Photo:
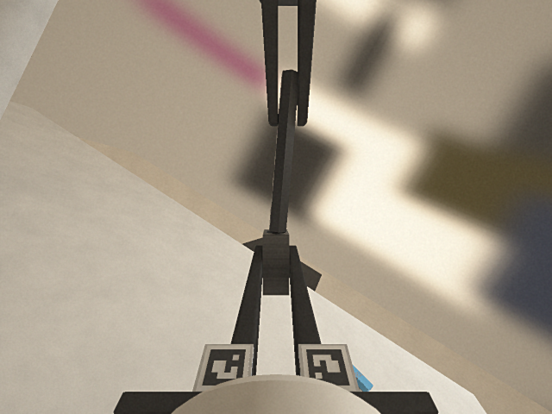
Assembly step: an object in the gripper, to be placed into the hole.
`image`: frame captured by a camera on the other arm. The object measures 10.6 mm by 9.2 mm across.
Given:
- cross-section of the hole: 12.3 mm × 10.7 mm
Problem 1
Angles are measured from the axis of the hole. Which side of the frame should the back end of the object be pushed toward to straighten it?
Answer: Left

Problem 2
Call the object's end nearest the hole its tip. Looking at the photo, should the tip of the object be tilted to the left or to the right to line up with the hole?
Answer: To the right.
